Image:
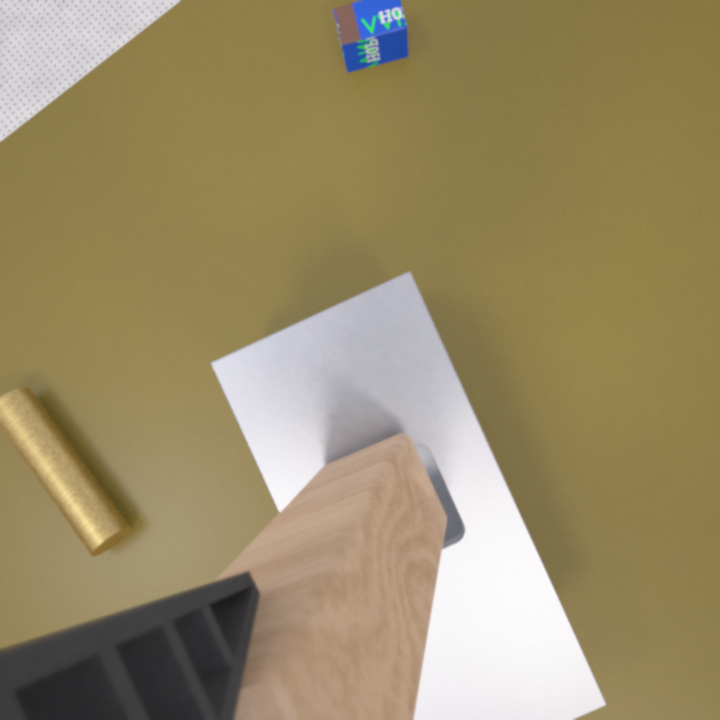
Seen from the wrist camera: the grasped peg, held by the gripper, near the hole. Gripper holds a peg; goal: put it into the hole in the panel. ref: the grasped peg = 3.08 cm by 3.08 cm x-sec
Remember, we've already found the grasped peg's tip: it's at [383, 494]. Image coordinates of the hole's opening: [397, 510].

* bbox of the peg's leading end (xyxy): [321, 433, 446, 554]
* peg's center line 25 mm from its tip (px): [369, 522]
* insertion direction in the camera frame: [0.01, -0.02, 1.00]

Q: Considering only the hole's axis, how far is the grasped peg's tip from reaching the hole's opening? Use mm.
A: Hard to tell when looking along the axis: roughly 2 to 24 mm. A side view would help.
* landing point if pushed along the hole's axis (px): [382, 489]

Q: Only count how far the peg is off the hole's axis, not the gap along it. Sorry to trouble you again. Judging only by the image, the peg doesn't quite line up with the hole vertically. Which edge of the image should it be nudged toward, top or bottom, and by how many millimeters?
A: Bottom, 6.4 mm

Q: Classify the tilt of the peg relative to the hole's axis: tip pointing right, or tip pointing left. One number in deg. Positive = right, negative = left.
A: 10

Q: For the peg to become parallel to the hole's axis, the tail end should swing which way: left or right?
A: right

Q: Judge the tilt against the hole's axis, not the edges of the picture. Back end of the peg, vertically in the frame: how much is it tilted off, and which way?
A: 4°, down
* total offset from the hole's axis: 7.9 mm
